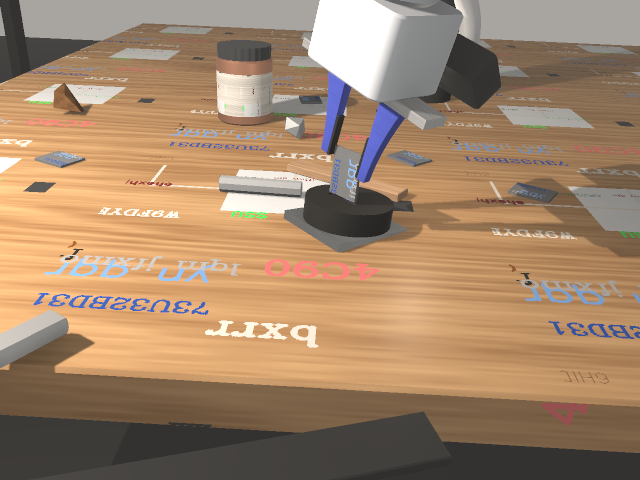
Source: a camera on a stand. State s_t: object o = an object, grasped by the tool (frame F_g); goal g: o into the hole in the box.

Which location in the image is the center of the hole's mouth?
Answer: (340, 198)

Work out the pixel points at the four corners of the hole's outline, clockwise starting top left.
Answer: (327, 192), (331, 191), (355, 204), (351, 205)

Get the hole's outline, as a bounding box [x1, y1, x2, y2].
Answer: [327, 191, 355, 205]

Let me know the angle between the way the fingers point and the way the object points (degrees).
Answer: 16

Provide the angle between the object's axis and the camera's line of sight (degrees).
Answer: 71

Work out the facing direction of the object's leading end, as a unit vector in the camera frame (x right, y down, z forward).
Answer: [-0.12, 0.91, 0.39]

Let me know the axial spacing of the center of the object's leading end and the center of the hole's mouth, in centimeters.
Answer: 0.1

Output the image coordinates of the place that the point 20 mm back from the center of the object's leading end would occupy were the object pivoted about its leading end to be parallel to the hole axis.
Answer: (346, 167)

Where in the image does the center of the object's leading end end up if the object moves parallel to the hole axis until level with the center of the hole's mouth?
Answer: (342, 198)

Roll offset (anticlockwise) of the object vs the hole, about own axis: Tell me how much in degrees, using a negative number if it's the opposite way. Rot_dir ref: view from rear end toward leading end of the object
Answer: 5
